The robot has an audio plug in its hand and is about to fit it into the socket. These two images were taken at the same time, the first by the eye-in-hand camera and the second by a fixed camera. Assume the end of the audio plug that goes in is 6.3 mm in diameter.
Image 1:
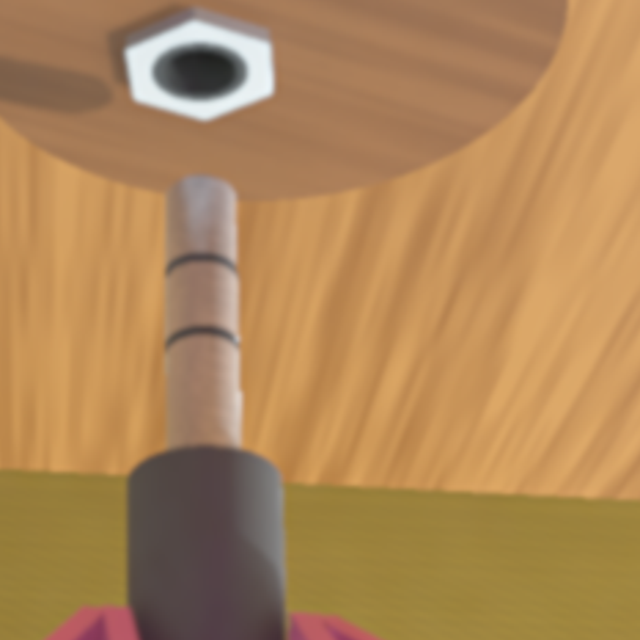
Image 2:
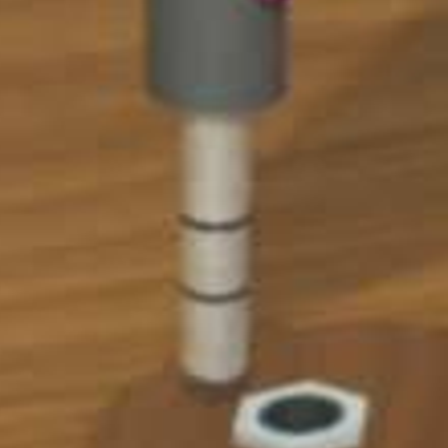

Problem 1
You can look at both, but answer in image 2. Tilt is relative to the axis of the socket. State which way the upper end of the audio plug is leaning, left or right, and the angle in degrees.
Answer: Right, 4 degrees
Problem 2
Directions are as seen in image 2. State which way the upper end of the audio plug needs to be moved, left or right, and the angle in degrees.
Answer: Left, 4 degrees
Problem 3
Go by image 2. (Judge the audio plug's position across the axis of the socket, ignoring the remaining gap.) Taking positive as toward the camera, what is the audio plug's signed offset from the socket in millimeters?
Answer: +2 mm
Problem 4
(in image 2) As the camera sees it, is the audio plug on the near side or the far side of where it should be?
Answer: the near side
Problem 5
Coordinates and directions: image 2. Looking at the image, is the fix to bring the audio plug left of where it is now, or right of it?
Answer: The fix is to bring it right.
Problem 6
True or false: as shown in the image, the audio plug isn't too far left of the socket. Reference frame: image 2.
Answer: False
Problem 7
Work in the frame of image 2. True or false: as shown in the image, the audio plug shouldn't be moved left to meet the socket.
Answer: True
